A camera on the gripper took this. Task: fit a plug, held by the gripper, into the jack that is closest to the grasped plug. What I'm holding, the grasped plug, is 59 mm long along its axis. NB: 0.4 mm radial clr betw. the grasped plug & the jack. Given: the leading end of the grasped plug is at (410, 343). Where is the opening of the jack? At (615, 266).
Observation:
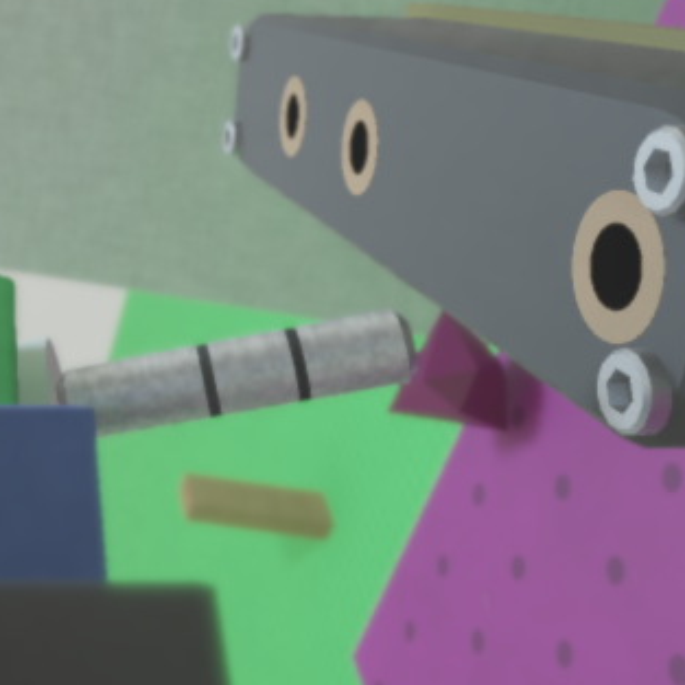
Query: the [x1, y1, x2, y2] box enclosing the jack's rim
[590, 222, 643, 311]

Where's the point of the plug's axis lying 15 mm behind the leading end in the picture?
(232, 376)

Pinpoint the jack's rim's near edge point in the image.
(643, 265)

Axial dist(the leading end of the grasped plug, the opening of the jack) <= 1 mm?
no

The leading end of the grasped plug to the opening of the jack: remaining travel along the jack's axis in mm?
14 mm

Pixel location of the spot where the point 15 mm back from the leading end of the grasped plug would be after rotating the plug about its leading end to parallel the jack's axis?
(233, 340)

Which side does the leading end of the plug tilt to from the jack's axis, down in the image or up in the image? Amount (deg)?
up, 12.2°

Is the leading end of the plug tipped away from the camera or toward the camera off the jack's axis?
toward

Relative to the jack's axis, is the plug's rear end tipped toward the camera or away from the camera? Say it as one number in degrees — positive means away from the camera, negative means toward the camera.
12.4

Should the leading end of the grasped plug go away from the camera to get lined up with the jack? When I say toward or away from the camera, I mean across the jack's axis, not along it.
no

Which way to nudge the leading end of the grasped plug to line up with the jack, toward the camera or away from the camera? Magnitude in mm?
toward, 7 mm
